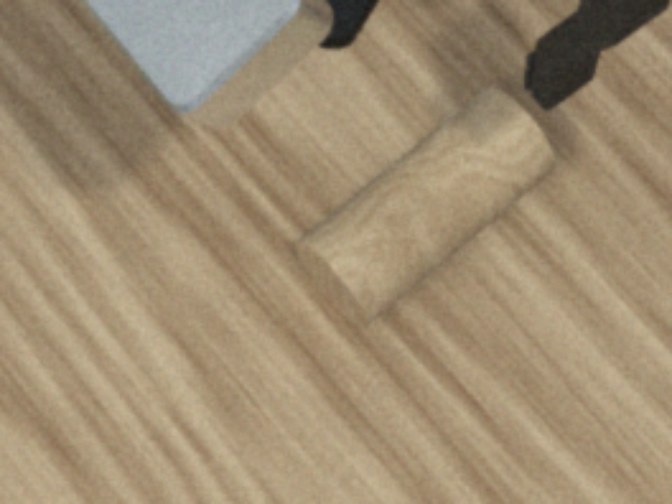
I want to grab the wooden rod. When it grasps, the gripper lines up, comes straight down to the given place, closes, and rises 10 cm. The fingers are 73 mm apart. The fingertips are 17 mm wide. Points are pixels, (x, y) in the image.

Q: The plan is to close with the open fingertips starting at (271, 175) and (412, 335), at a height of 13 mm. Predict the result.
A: It's held firmly, and lifts cleanly.
